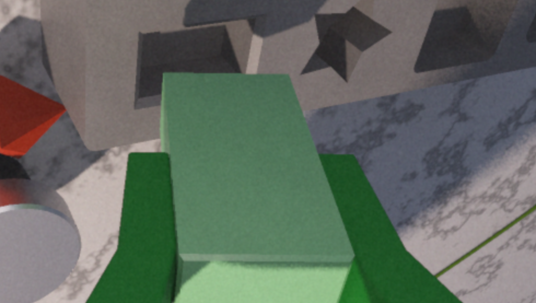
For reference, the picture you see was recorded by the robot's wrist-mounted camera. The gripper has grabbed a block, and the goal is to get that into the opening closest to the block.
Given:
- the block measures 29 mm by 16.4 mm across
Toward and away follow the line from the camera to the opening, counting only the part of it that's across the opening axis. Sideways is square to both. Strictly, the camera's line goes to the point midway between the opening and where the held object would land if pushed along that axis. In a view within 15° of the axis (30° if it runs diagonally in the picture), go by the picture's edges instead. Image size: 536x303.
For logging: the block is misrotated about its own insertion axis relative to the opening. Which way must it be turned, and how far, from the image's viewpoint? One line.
clockwise 2.0 degrees
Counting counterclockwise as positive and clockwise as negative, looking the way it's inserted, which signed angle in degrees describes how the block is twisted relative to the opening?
2.0°
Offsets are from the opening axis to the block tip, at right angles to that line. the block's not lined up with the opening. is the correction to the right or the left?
to the right
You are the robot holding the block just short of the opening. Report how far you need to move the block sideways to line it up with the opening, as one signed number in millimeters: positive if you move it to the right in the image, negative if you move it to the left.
+2.2 mm
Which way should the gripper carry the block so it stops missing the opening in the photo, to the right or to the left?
It should carry it to the right.
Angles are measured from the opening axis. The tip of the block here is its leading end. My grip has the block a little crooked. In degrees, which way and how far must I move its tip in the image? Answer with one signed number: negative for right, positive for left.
16.2°
